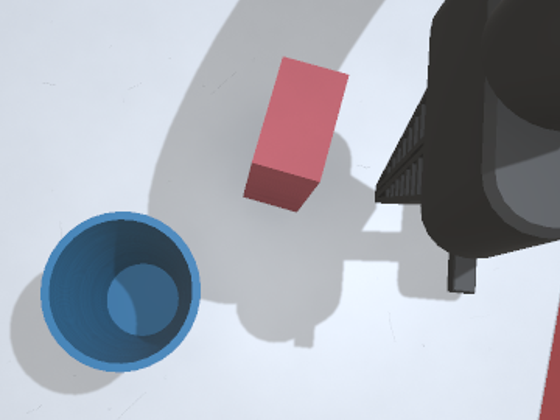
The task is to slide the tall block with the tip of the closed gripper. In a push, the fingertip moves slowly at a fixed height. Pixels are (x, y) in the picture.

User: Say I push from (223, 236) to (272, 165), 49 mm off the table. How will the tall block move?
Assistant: It slides along with almost no turn.
